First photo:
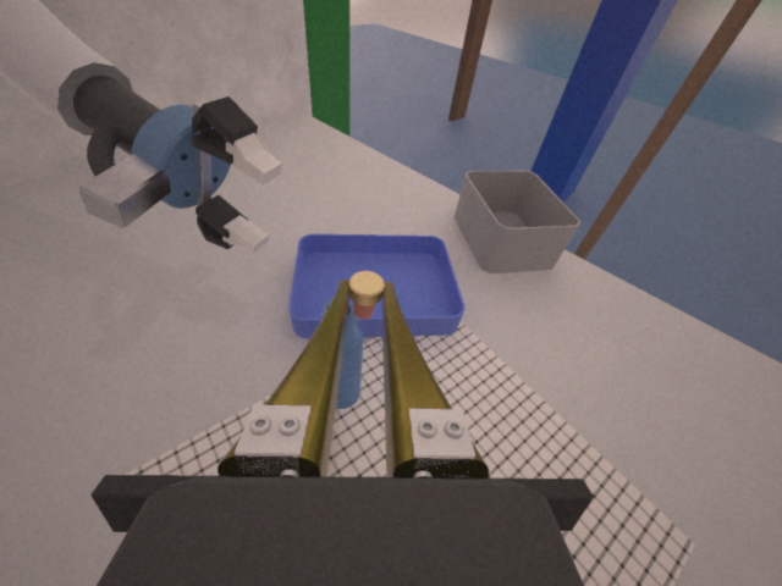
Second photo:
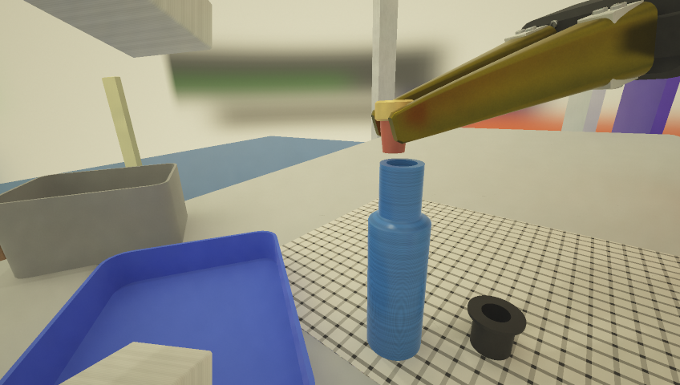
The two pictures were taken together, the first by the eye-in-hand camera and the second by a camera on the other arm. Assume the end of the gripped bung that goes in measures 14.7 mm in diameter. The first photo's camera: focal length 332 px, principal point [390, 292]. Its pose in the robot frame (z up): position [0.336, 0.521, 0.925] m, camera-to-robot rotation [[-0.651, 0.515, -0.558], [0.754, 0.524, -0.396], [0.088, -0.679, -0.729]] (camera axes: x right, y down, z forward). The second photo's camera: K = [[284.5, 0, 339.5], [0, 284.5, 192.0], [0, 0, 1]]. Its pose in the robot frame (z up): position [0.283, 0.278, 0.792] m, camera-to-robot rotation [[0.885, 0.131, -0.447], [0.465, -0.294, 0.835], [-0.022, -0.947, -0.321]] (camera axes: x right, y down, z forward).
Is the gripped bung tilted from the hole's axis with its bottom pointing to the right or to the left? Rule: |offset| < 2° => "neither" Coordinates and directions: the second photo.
neither

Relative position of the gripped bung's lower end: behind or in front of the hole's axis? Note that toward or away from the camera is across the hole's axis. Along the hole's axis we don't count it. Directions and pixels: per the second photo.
Behind

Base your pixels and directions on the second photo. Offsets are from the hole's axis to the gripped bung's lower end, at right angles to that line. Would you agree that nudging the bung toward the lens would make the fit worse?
No

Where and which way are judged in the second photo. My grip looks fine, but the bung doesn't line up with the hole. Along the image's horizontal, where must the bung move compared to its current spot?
To the right of it.

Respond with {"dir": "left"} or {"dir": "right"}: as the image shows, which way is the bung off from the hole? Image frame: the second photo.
{"dir": "left"}
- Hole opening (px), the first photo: [338, 310]
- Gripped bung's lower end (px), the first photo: [363, 311]
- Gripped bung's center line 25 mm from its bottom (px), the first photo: [366, 284]
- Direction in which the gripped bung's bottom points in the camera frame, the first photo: [-0.14, 0.68, 0.72]
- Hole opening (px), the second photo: [401, 162]
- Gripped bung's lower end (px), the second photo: [393, 151]
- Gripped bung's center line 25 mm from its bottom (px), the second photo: [394, 104]
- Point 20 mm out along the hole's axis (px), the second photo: [403, 121]
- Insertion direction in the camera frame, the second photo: [0.02, 0.95, 0.32]
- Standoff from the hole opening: 2.5 mm
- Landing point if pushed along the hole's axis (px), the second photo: [393, 156]
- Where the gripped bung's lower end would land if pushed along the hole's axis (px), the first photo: [363, 314]

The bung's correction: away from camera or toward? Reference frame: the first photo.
Away from the camera.

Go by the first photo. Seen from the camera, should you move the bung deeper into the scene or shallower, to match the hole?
Deeper

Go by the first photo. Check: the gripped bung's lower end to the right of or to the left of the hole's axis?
Right
